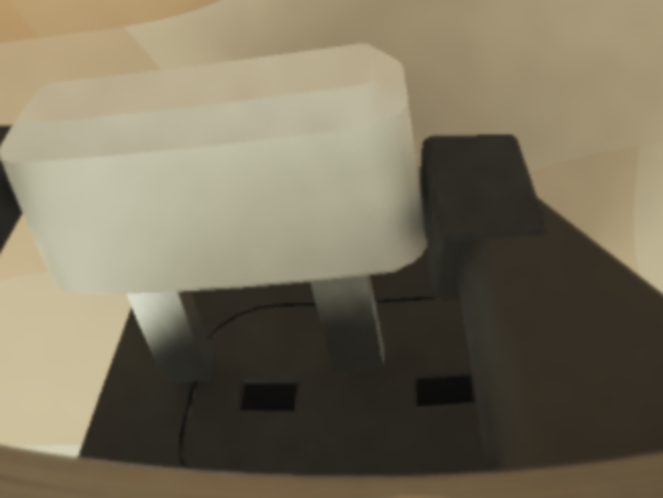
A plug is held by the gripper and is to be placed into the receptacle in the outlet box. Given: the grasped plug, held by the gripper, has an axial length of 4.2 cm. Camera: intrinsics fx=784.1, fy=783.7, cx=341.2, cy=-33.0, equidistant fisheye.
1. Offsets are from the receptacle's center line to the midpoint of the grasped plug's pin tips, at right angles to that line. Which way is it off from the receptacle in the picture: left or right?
Left
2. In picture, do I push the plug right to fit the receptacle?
Yes
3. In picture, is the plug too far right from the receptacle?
No
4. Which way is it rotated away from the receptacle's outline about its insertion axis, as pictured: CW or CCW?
CCW
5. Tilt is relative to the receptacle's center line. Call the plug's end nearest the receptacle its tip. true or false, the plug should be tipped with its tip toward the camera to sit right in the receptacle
false
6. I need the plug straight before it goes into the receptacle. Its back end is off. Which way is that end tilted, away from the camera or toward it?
Away from the camera.
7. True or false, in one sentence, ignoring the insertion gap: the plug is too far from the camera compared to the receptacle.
True, it is too far from the camera.
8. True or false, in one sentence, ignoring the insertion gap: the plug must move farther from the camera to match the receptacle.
False, it must not move farther from the camera.
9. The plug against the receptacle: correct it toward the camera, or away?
toward the camera
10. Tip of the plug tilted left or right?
Right
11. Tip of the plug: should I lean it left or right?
Left.
